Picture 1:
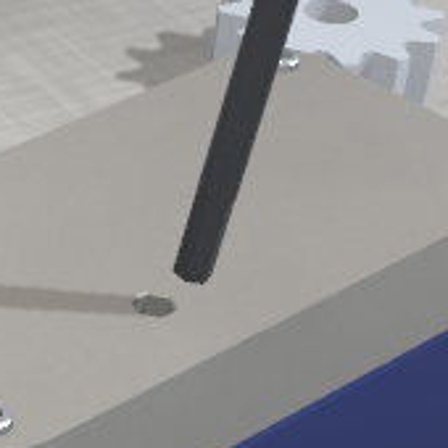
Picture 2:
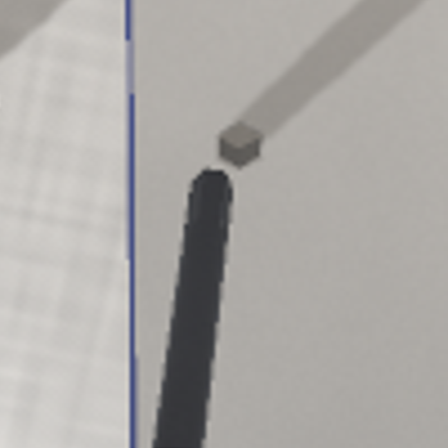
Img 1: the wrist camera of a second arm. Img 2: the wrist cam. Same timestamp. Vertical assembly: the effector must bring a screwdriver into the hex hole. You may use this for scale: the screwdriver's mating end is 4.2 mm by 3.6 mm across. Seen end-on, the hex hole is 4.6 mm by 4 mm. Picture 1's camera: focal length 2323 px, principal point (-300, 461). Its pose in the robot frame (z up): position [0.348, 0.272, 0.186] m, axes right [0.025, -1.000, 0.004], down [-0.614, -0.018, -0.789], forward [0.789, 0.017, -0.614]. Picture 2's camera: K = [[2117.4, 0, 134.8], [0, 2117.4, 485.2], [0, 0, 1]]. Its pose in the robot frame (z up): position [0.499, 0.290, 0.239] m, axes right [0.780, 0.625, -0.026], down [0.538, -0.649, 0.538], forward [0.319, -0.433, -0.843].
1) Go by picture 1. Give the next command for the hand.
Tilt the screwdriver's tail end 7.0° left and 2.3° toward the camera, pivoting on its leading end. Turn it 20.0° clockwise, as seen from its tail end. Move the screwdriver 3 mm left. Then guide it straight in.
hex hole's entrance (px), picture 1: (153, 304)
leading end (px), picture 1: (191, 275)
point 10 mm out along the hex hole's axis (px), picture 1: (165, 224)
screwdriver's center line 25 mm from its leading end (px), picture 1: (256, 63)
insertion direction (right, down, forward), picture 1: [0.00, 0.79, 0.61]
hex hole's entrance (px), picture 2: (240, 146)
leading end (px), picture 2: (212, 184)
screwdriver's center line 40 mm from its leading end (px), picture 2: (179, 435)
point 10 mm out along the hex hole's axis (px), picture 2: (241, 189)
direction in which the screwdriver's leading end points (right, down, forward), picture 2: [0.09, -0.62, 0.78]
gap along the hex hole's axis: 4 mm
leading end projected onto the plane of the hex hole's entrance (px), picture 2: (212, 166)
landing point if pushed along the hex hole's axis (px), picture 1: (186, 308)

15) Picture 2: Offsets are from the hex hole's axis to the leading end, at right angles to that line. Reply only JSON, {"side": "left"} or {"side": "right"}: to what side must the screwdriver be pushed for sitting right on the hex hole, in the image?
{"side": "right"}

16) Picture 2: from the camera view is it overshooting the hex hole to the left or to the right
to the left
